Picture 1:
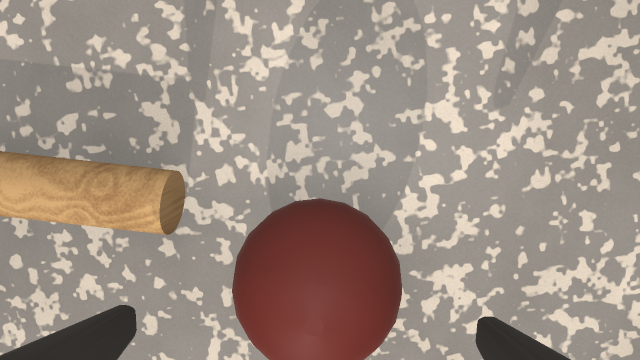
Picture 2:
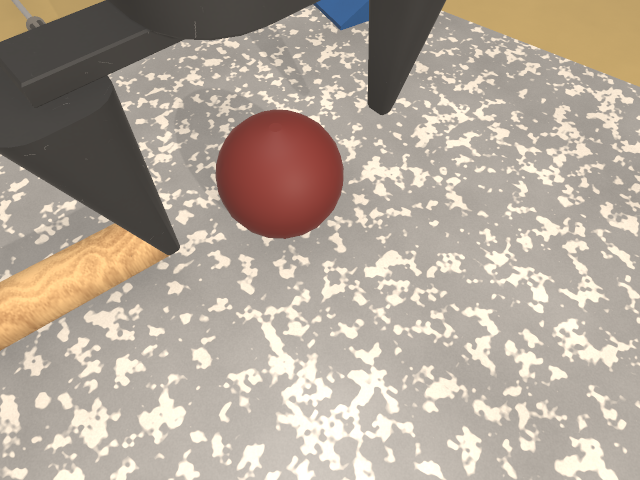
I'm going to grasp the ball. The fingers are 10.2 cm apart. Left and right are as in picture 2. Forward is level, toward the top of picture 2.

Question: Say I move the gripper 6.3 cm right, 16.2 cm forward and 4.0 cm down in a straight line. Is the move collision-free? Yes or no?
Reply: No
